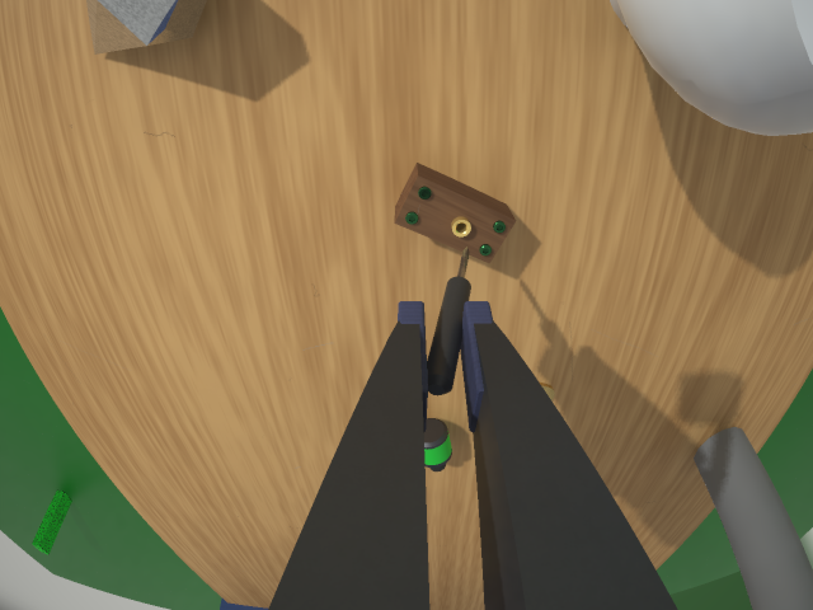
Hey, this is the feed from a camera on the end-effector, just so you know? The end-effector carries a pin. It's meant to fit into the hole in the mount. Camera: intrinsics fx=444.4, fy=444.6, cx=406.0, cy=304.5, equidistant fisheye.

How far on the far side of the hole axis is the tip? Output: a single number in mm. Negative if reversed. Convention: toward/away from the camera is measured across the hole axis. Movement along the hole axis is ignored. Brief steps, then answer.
Tip at (467, 247), hole at (461, 228)
Gap along the axis ≈ 10.3 mm
Pushed straight in, it lands at (464, 236)
Its miss has a component of 8.1 px farther from the camera
Scale that way ≈ 2.14 px/mm
Offset = 8.1 / 2.14 = 3.8 mm
Answer: 3.8
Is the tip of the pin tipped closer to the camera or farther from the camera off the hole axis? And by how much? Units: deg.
Closer, 1°
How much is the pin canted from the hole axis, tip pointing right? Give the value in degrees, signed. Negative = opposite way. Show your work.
Tip at (467, 247)
50 mm back along its center line: (449, 331)
If it were straight, that would be at (487, 321)
The difference has a component of 39.9 px left
At about 3.22 px/mm, that's 39.9 / 3.22 = 12.4 mm
Its back end leans asin(12.4 / 50) = 14° that way, so its tip points right
Answer: 14
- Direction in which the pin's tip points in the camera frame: [0.22, -0.63, 0.75]
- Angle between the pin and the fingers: 13°
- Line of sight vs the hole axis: 26°
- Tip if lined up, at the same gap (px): (464, 239)
